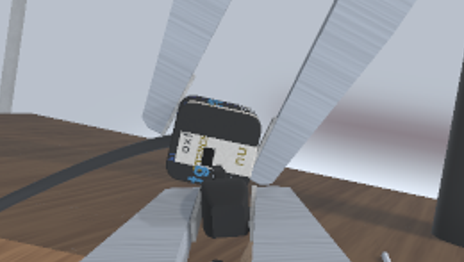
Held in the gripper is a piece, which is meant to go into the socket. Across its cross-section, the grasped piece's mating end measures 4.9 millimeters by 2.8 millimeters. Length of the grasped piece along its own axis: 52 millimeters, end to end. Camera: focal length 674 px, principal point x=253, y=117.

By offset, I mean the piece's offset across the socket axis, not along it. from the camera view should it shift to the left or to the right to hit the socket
to the left
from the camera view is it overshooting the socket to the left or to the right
to the right
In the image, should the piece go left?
Yes
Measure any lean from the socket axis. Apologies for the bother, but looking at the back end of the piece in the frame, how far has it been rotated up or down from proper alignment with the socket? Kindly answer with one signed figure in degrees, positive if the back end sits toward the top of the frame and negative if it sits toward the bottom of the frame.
+4°
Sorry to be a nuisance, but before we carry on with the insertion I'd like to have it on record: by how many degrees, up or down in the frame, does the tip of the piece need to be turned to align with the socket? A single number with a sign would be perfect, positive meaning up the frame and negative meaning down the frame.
+4°
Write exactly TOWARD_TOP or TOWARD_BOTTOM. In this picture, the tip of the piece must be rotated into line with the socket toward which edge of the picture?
TOWARD_TOP
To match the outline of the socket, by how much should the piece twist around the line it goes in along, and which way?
Clockwise, 16°.
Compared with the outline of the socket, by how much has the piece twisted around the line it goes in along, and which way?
Anticlockwise, 16°.
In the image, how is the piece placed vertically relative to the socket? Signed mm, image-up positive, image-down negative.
-2 mm
